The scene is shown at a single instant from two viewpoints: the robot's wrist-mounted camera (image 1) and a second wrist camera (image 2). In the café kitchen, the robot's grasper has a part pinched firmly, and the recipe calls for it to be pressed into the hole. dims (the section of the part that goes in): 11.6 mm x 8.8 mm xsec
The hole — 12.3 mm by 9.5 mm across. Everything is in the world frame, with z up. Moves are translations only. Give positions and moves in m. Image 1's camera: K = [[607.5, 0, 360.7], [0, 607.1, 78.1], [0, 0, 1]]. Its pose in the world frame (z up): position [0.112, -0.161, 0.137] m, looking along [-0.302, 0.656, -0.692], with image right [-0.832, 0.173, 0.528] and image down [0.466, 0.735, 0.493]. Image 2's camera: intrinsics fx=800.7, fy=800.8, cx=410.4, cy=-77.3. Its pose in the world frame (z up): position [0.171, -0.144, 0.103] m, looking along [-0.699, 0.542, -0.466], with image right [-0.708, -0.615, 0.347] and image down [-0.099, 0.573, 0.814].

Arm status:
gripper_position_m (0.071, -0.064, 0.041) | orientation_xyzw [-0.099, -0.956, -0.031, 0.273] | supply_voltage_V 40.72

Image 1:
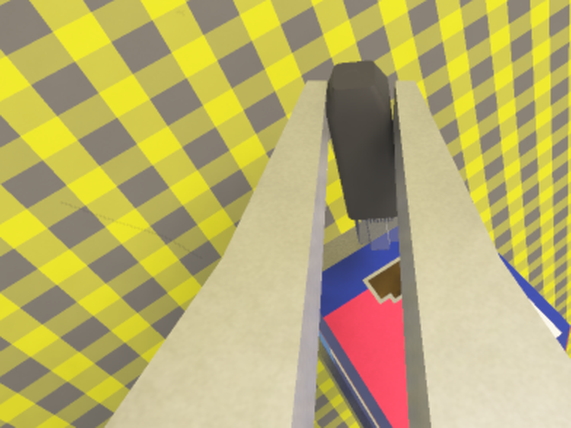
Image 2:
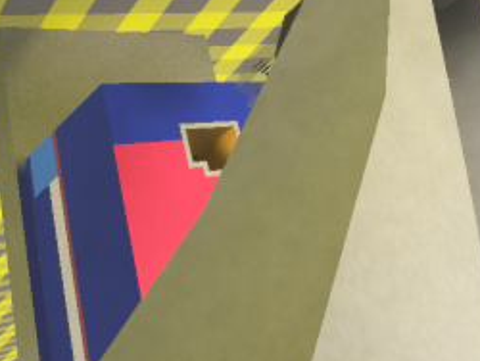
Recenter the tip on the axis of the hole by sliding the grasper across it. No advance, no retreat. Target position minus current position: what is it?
(0.000, 0.000, 0.003)
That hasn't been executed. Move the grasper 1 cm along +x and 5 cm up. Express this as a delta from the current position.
(0.010, 0.000, 0.050)
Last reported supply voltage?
40.72 V
